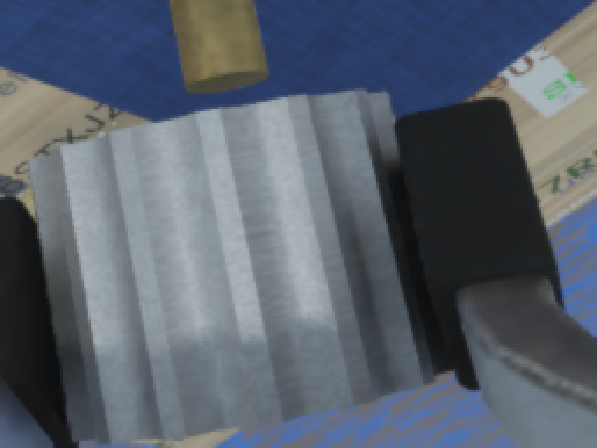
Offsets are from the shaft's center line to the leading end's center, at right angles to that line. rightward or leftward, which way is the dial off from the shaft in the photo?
leftward

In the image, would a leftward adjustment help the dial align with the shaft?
No

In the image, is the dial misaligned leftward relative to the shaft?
Yes

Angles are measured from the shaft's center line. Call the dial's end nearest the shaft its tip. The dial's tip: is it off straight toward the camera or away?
Toward, by 4°.
